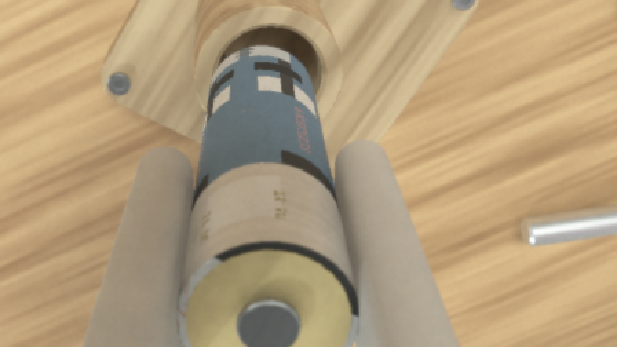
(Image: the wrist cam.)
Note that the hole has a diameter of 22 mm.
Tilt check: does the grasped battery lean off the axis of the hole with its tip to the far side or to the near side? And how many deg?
4.5° to the far side
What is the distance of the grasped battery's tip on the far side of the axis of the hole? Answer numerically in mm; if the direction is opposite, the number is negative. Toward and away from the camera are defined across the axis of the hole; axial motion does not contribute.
1
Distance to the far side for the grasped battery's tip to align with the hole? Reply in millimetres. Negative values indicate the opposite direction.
-1
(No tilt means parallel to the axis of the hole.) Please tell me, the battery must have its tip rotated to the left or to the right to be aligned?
To the left.
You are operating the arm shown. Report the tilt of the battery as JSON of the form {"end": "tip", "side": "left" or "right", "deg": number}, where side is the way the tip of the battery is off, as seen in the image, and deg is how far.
{"end": "tip", "side": "right", "deg": 3.1}
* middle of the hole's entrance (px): (269, 77)
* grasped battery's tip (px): (261, 95)
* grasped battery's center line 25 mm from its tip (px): (263, 149)
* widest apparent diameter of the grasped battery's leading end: 104 px
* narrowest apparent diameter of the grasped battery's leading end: 96 px
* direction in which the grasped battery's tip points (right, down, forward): [-0.03, -0.35, 0.94]
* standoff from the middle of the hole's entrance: 5 mm
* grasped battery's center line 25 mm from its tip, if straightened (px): (272, 157)
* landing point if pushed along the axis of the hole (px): (259, 84)
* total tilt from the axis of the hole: 5.4°
